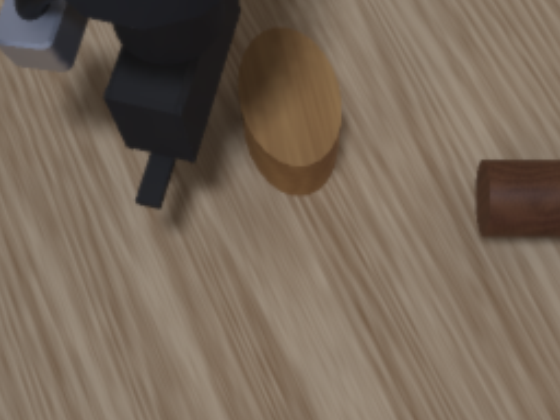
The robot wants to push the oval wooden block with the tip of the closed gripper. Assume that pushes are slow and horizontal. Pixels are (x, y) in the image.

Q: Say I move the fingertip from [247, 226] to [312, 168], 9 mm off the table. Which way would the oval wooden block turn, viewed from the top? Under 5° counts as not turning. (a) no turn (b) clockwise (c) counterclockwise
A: c
